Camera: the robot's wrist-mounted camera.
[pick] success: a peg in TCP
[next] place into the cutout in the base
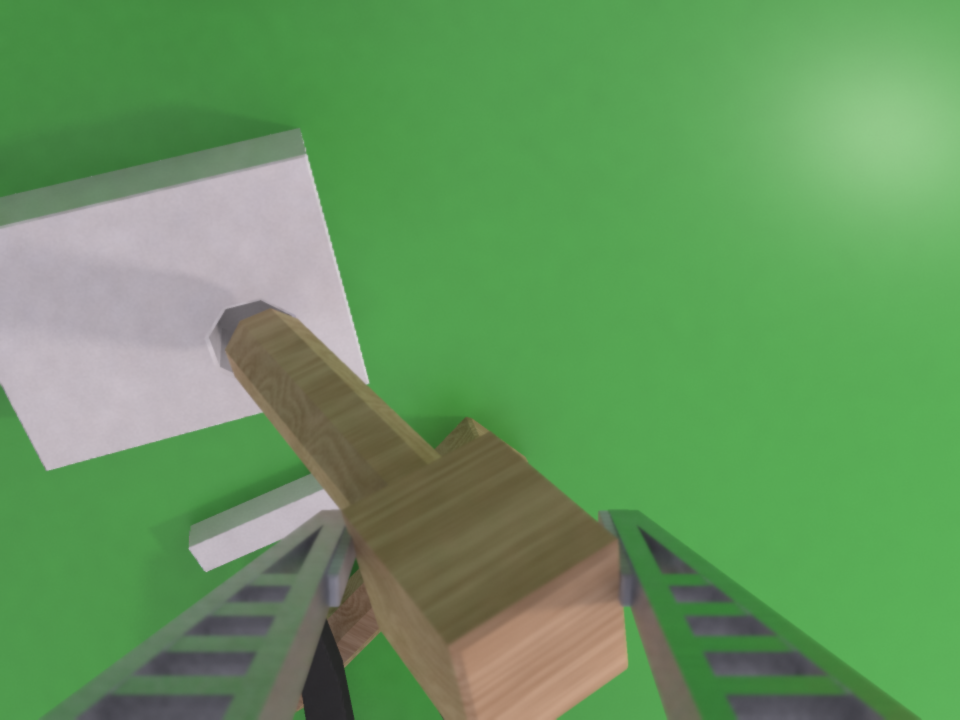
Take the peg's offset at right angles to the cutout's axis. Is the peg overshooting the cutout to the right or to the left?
right
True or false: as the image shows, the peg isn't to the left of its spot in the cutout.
True
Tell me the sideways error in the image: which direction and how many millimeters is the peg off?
Right, 2.3 mm
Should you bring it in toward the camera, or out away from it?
Out away from it
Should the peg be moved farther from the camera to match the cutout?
Yes
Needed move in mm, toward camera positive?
-5.9 mm
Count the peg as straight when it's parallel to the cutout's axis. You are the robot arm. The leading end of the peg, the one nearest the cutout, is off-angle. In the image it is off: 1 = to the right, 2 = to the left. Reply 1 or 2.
2
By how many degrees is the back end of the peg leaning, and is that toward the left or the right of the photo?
19°, toward the right.
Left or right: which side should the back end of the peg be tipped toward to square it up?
Left
